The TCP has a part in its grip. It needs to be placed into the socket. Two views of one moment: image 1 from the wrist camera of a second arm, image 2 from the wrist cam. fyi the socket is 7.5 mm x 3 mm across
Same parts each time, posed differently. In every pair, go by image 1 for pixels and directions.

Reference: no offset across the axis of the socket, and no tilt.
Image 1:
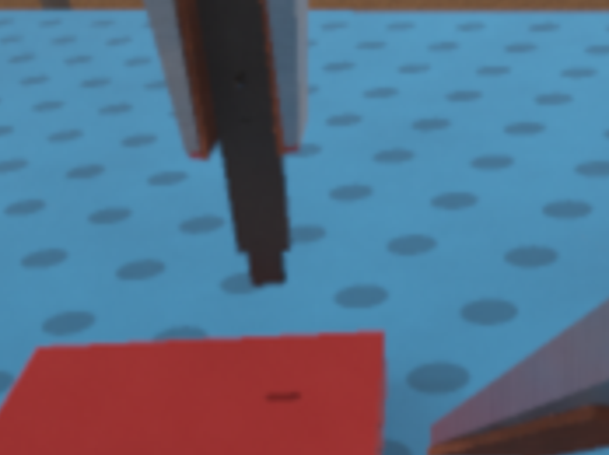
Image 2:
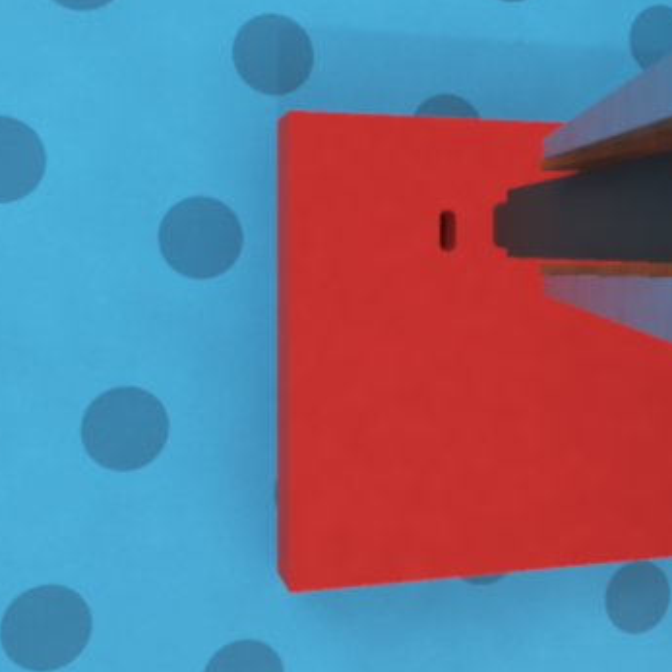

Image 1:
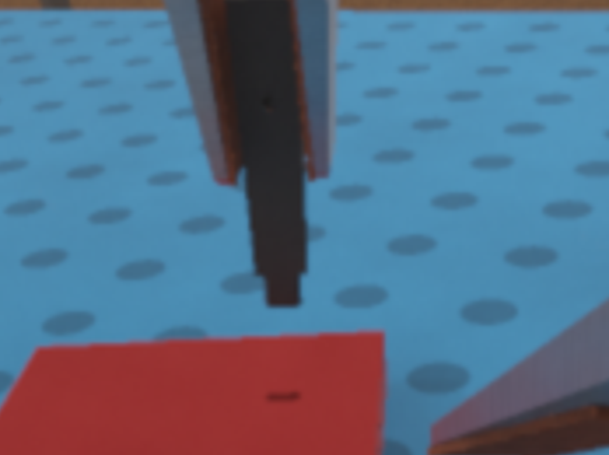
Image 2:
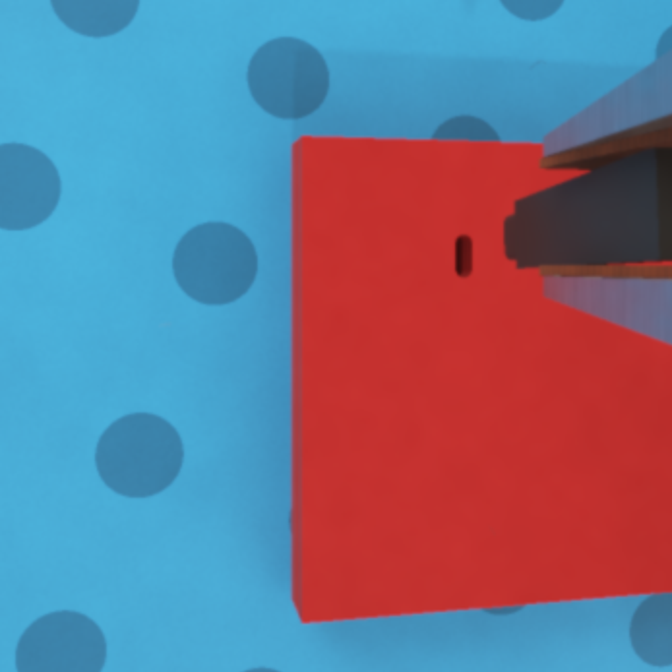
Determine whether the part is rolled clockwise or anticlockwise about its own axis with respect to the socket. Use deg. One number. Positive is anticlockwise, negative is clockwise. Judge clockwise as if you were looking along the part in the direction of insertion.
+1
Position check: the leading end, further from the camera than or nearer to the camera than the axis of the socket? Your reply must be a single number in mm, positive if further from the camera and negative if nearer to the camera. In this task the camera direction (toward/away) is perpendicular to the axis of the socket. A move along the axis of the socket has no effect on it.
-1.8
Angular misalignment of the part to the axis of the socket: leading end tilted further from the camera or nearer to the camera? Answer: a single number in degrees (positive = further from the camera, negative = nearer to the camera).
-1
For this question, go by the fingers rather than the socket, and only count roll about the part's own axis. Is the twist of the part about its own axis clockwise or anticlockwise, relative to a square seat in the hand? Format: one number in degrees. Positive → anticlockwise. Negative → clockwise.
+1
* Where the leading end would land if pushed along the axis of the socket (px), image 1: (294, 399)

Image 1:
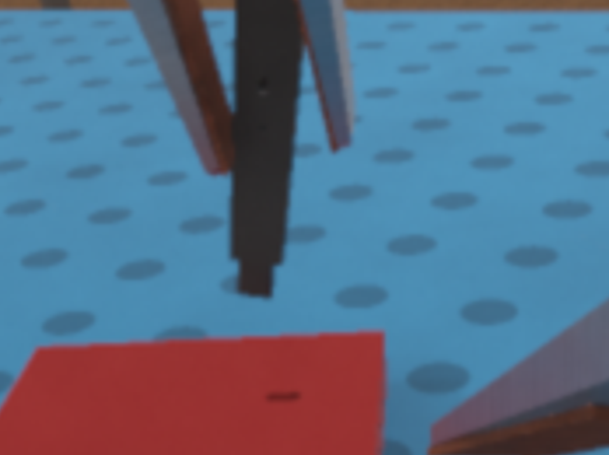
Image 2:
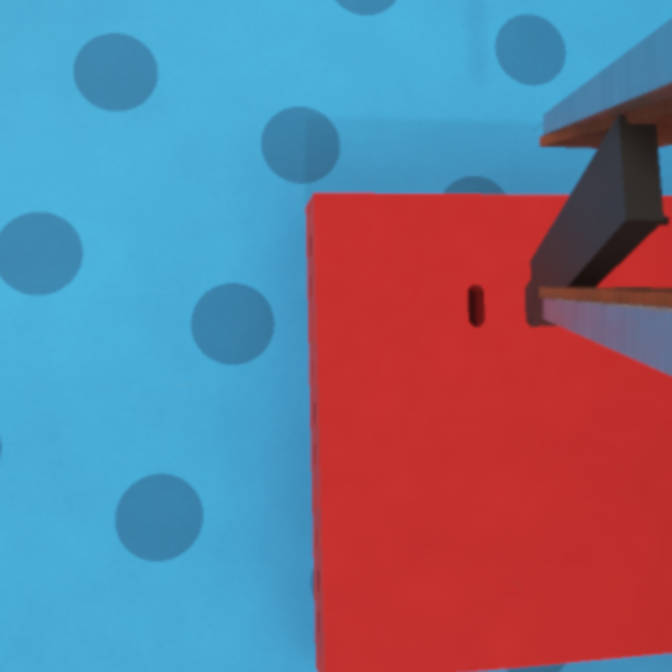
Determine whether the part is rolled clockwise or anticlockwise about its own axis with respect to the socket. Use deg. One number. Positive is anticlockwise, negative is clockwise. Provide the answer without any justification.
-3
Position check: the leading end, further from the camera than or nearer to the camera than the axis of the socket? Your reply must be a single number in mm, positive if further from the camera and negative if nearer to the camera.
-1.8
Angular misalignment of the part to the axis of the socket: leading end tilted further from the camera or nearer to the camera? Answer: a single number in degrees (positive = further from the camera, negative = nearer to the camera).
-4
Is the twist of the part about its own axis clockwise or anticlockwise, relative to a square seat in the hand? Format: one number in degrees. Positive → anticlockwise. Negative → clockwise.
-2
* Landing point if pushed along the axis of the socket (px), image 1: (269, 403)

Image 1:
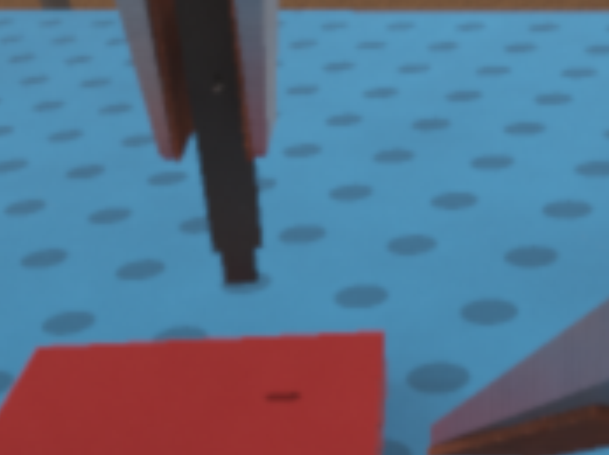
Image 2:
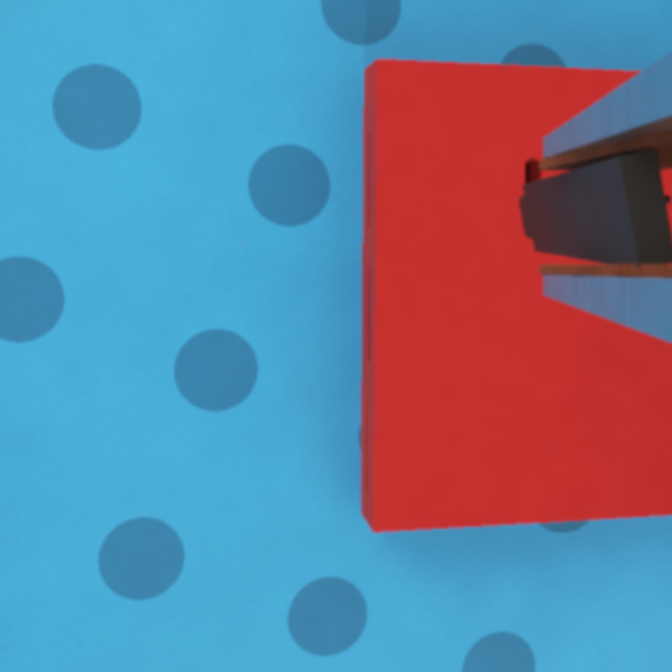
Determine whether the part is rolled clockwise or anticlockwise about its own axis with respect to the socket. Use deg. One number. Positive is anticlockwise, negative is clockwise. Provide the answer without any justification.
+11
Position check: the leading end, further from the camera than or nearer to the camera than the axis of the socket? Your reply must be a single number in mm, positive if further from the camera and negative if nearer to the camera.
+9.1
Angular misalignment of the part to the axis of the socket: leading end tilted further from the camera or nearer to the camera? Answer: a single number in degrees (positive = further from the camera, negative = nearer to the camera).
-6
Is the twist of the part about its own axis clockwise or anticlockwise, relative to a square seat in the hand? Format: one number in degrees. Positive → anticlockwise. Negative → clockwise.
+11
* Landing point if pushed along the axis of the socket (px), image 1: (255, 378)

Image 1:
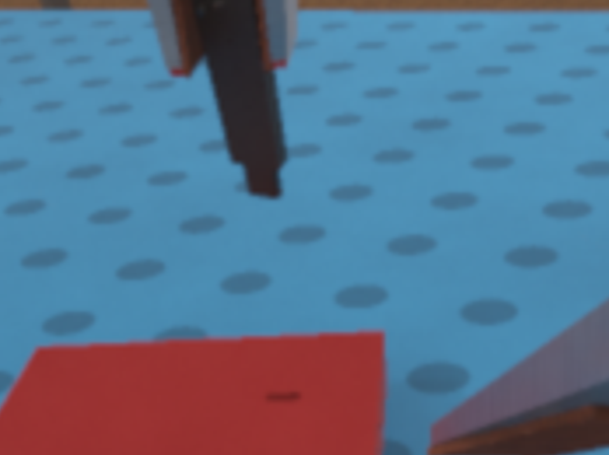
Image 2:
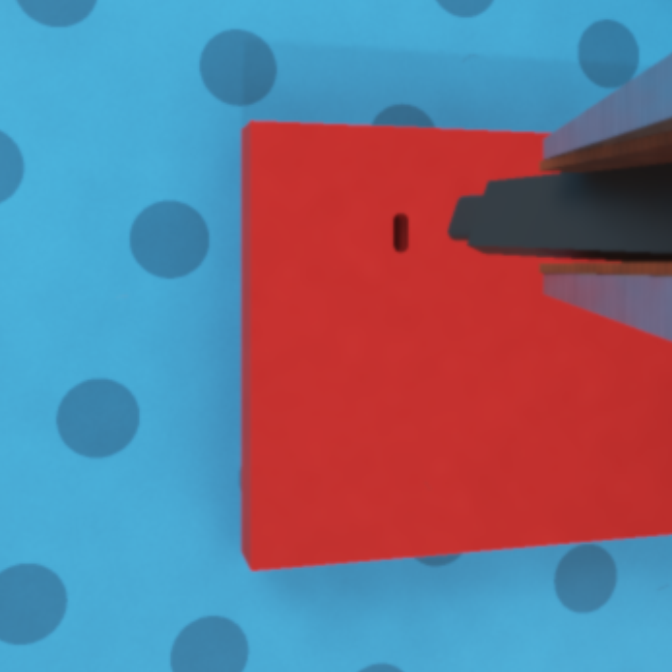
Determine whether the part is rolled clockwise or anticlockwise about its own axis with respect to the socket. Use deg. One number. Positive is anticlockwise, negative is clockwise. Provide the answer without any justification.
-21
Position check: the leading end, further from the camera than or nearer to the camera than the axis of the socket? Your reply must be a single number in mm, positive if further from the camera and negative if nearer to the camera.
+2.8
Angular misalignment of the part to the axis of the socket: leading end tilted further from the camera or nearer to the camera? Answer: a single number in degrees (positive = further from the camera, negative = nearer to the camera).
+16
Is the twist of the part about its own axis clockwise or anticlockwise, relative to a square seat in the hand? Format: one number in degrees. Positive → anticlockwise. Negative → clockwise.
-21
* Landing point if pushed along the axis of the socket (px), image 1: (288, 389)

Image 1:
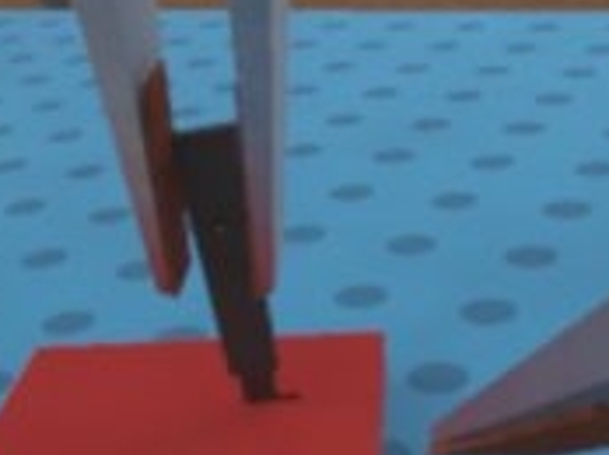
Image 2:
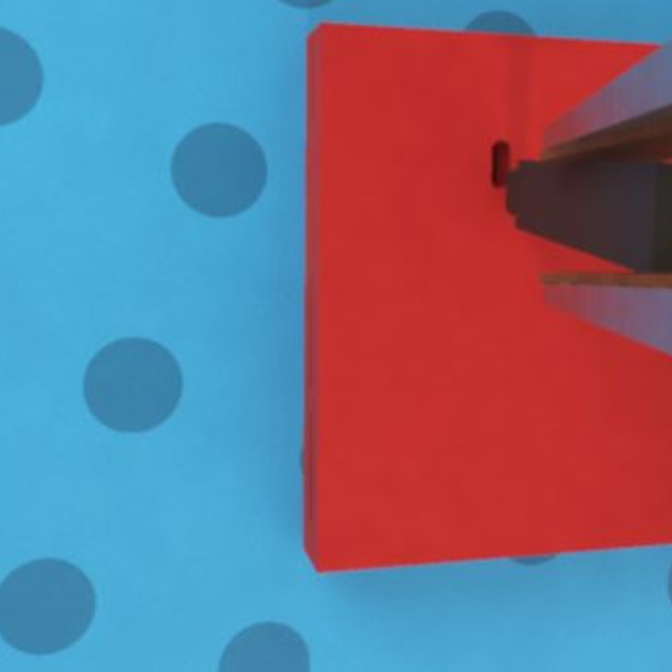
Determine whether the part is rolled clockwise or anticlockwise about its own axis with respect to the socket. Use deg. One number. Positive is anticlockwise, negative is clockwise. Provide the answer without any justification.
0
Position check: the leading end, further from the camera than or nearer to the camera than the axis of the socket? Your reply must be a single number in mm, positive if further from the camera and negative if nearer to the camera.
-1.2
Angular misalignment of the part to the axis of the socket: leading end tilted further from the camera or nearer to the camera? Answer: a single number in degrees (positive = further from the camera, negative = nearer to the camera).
-4
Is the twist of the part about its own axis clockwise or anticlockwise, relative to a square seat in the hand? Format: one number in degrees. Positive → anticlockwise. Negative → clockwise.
0
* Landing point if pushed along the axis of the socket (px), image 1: (261, 402)
